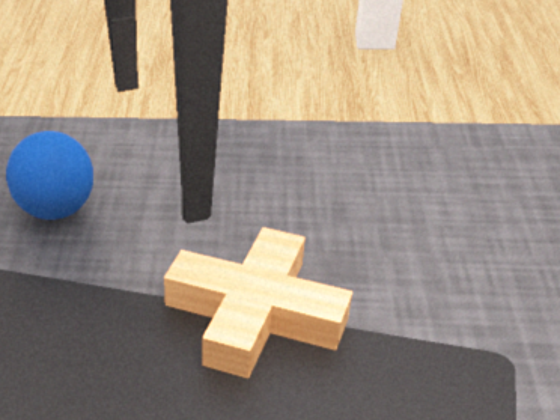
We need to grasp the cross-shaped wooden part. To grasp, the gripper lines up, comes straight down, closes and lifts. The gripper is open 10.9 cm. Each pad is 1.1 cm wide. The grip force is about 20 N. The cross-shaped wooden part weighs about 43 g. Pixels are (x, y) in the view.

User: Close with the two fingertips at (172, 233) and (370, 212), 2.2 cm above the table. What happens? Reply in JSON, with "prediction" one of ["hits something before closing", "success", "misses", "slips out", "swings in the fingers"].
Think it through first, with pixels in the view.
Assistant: Way in: clear.
Between the pads: nothing. They close 0.3 cm short of it.
Answer: {"prediction": "misses"}
